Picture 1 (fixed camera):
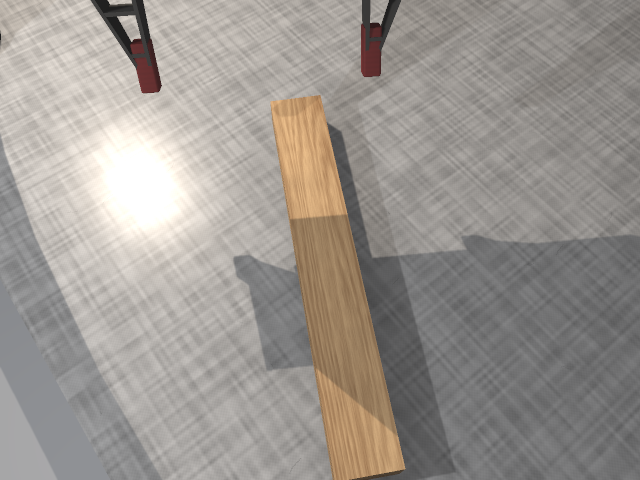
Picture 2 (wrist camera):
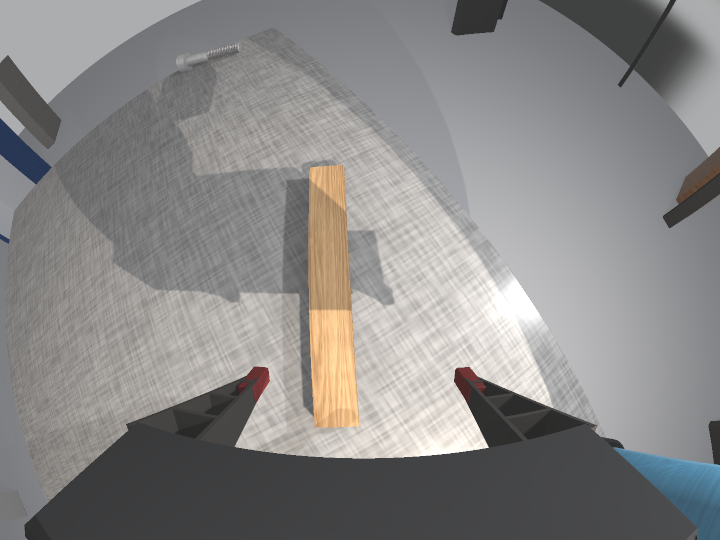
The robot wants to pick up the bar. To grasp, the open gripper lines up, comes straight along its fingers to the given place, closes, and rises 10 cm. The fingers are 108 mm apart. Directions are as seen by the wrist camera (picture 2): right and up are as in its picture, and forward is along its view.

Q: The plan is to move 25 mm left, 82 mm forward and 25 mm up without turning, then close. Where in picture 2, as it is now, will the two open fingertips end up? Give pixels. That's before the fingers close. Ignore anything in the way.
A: [268, 312] and [396, 314]

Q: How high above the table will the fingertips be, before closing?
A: 14 mm

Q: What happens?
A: It's held firmly, and lifts cleanly.
